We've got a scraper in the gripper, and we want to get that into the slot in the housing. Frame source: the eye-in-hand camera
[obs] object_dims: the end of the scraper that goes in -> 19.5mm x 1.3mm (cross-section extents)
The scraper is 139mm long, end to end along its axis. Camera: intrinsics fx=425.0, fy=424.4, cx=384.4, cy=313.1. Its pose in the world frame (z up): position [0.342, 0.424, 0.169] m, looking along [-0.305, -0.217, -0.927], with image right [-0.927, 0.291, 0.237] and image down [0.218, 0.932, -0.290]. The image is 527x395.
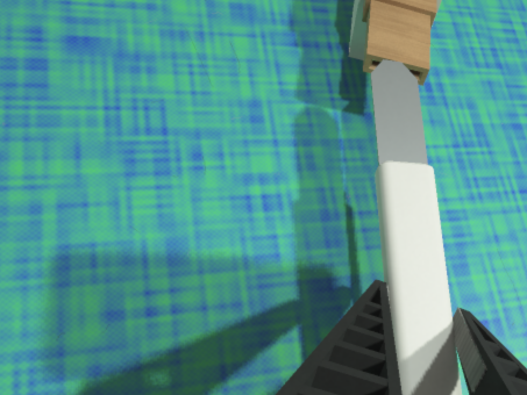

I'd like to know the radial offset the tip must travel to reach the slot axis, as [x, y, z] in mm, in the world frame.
[-2.8, 1.0, -5.6]

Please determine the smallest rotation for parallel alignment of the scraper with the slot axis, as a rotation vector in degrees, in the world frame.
[2, -1, -8]

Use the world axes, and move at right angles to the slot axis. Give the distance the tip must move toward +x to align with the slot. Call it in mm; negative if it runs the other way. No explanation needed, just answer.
-3

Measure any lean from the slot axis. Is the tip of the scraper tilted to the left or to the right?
The tip is tilted to the left.

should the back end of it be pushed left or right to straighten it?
left

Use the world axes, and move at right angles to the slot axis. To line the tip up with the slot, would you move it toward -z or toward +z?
-z

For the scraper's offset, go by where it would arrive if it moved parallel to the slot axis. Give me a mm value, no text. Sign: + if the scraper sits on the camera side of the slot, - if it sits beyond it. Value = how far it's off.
6

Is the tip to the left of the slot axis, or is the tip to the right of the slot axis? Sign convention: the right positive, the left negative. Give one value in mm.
-2

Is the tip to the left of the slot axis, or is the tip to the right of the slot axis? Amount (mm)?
Left, 2 mm

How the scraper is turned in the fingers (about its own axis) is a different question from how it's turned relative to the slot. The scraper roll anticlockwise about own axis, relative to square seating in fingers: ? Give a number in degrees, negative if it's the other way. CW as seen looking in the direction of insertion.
-1

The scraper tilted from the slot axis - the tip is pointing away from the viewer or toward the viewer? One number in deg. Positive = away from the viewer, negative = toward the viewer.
-3

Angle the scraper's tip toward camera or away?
away

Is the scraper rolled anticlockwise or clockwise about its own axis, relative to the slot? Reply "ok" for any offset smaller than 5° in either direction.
ok

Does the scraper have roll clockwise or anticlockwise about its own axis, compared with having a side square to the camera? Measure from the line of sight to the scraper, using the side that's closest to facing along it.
Clockwise

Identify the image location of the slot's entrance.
(396, 70)

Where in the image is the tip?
(392, 61)

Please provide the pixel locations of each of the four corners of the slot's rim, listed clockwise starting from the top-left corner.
(372, 61), (420, 73), (418, 78), (371, 67)

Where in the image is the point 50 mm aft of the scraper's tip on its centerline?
(403, 169)

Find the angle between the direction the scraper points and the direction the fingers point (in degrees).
52°

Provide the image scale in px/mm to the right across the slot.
2.4

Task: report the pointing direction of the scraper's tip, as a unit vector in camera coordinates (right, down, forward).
[-0.08, -0.97, 0.25]

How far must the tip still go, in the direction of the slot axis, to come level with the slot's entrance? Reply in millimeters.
2 mm

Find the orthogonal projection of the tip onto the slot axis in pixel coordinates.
(395, 74)

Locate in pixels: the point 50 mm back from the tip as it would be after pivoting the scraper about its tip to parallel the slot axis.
(386, 164)
